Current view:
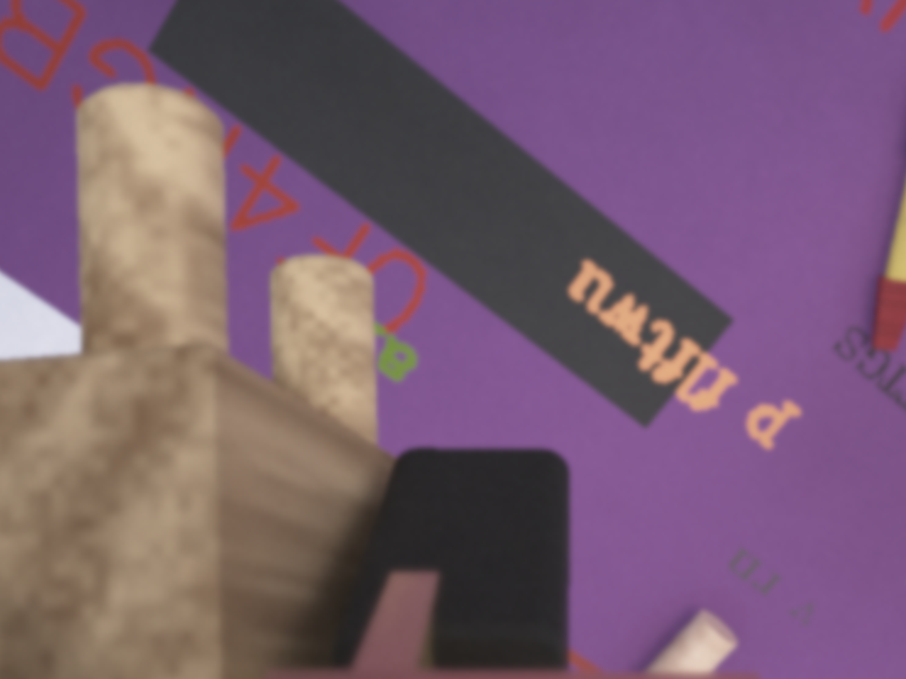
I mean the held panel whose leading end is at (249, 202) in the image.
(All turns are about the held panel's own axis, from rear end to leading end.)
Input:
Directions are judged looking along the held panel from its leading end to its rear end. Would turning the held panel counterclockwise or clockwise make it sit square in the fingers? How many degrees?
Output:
Counterclockwise, 9°

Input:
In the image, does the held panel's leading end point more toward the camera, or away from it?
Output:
Away

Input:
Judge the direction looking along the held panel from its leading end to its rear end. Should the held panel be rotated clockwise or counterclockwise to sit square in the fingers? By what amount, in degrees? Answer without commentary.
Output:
Counterclockwise, 9°

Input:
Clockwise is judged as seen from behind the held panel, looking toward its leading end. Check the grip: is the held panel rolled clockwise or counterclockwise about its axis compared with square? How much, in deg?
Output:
Counterclockwise, 9°
